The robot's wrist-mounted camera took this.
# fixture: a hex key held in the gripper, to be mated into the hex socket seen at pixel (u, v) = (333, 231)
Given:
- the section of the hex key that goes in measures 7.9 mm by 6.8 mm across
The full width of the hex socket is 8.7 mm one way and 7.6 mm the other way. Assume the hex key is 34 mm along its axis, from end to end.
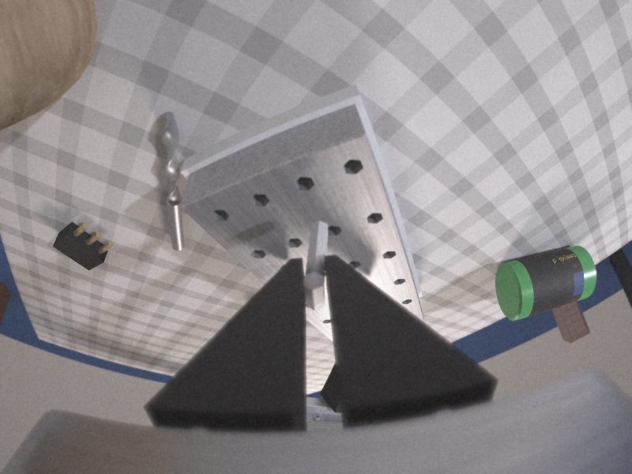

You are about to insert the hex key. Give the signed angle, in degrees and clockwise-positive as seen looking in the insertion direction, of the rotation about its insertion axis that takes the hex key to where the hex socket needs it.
-19.4°
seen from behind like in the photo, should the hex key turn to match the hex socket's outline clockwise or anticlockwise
anticlockwise
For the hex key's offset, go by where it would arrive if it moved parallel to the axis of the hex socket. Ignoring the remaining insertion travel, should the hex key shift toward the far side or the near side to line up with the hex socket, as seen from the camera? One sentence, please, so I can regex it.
It should shift toward the far side.
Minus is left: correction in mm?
5.9 mm
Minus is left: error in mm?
-5.9 mm
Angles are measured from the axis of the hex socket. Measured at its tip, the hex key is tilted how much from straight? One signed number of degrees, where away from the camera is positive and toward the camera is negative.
+5.1°
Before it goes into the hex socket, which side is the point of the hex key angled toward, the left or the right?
It's angled toward the right.
